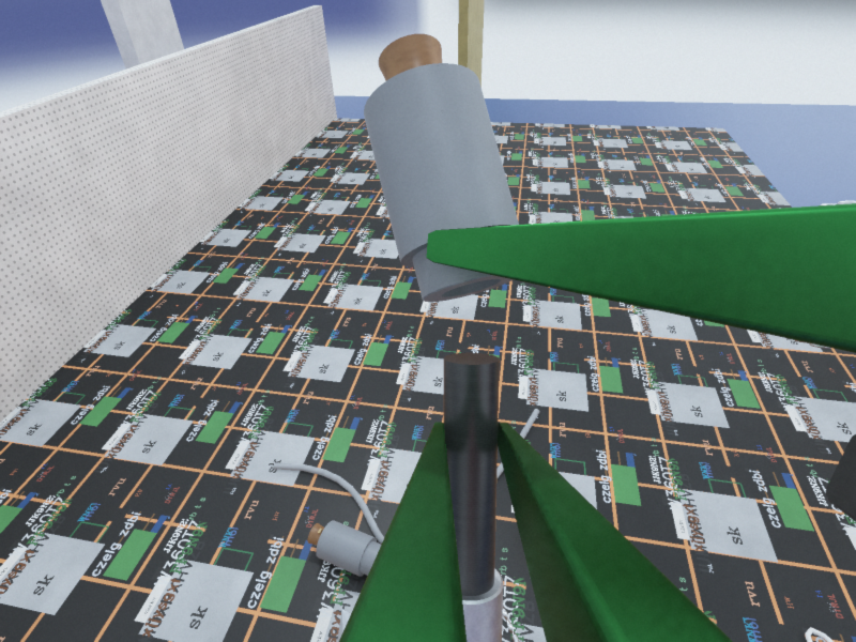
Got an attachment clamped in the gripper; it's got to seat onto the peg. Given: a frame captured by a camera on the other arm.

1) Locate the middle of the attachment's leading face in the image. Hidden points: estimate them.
(470, 288)

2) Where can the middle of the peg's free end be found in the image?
(471, 358)

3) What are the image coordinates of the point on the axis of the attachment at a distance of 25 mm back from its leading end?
(447, 199)

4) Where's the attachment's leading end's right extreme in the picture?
(519, 275)

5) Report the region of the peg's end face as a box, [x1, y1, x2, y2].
[443, 352, 499, 364]

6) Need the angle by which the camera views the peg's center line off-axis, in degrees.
77.7

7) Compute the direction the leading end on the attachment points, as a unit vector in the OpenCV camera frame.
[0.24, 0.97, -0.10]

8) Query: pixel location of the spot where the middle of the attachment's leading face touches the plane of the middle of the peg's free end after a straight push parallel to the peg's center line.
(469, 358)

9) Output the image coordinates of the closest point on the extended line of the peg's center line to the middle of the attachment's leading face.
(472, 288)

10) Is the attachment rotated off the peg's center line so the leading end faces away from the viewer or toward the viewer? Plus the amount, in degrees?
12.8° toward

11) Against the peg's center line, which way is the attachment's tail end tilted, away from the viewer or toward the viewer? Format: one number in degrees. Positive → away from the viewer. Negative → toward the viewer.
12.8

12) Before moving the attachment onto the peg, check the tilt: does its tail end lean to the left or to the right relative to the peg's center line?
left

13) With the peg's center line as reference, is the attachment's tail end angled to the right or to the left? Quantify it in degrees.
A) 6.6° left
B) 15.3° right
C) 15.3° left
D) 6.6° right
C
